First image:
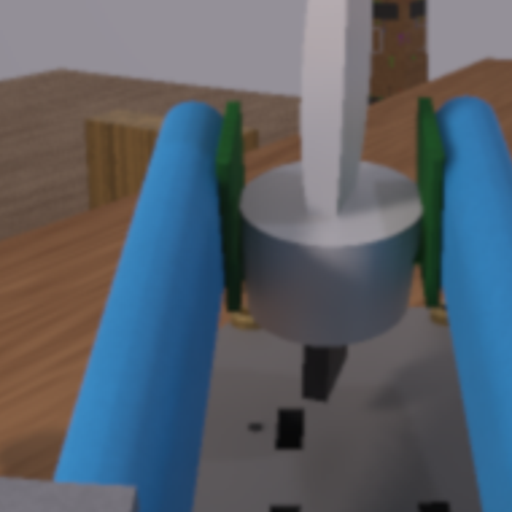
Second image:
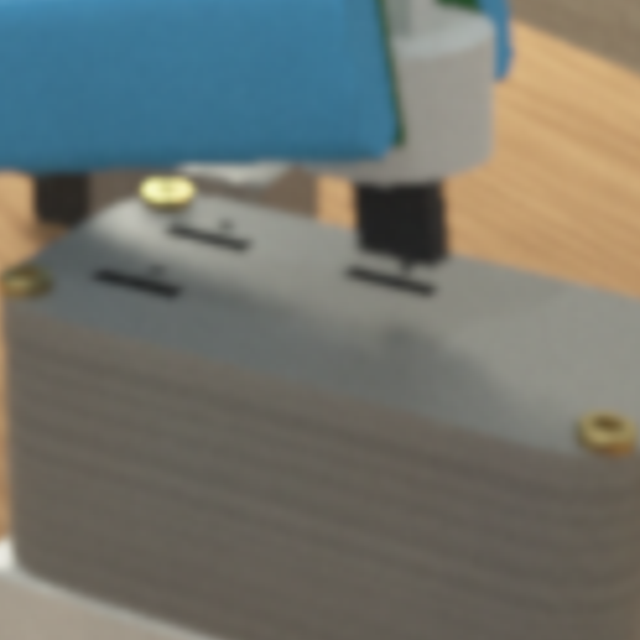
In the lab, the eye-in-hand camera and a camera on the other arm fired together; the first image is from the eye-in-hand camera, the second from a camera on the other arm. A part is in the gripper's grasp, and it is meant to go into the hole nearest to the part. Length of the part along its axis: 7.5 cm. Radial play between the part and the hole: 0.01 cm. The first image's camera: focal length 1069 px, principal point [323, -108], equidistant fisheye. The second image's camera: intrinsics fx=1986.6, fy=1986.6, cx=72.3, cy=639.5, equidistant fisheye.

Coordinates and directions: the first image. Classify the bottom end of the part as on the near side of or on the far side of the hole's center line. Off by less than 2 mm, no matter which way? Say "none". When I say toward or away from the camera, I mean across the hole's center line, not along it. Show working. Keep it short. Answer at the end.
The first image: bottom at [324, 378], hole at [290, 428]
The second image: bottom at [403, 255], hole at [390, 281]
Let g be the gap along the axis, d the offset away from the first image's camera, and s the offset to the right in the first image
s ≈ 4.9 mm
In the first image it looks 6.8 mm out along the axis: 0.87 g + 0.49 d - 0.01 s = 6.8
In the second image it looks 1.5 mm across the axis (right is positive): 0.93 d - 0.38 s = 1.5
Solving: g = 5.8 mm, d = 3.6 mm
So: far side

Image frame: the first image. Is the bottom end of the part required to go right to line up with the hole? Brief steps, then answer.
Bottom at [324, 378], hole at [290, 428]
Gap along the axis ≈ 5.9 mm
Pushed straight in, it lands at [325, 415]
Its miss has a component of 35.7 px right
Scale that way ≈ 7.35 px/mm
Offset = 35.7 / 7.35 = 4.9 mm
So: no

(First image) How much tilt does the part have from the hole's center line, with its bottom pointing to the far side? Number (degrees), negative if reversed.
8

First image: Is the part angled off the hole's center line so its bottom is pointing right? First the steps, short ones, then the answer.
Bottom at [324, 378]
50 mm back along its center line: [339, 30]
If it were straight, that would be at [318, 19]
The difference has a component of 19.3 px right
At about 8.09 px/mm, that's 19.3 / 8.09 = 2.4 mm
Its back end leans asin(2.4 / 50) = 3° that way, so its bottom points left
So: no

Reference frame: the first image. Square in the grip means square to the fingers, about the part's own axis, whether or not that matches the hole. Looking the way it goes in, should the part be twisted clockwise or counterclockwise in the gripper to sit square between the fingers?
It should be twisted counterclockwise in the gripper.

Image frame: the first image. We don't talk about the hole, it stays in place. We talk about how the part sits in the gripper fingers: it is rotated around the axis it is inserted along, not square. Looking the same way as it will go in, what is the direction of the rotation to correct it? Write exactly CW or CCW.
CCW

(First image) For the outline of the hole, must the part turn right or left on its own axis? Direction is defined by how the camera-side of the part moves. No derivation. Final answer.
right

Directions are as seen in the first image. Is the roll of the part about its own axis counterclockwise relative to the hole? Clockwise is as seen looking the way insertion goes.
no

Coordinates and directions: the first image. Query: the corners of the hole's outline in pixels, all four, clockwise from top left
[278, 408], [304, 408], [303, 449], [274, 449]

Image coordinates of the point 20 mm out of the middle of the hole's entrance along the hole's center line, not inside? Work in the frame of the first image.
[286, 296]

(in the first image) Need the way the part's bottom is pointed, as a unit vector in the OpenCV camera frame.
[-0.04, 0.99, 0.14]

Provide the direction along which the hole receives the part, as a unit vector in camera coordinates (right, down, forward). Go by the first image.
[0.02, 1.00, 0.01]

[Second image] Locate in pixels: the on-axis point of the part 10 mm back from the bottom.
[396, 176]

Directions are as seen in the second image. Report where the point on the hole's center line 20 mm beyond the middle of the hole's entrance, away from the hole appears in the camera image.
[398, 127]

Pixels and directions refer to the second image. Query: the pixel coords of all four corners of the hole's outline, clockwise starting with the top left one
[339, 275], [353, 265], [440, 287], [428, 297]

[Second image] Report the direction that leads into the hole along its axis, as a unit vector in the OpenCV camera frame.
[0.02, 0.83, 0.55]

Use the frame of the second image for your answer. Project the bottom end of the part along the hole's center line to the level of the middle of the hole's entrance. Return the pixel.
[401, 300]
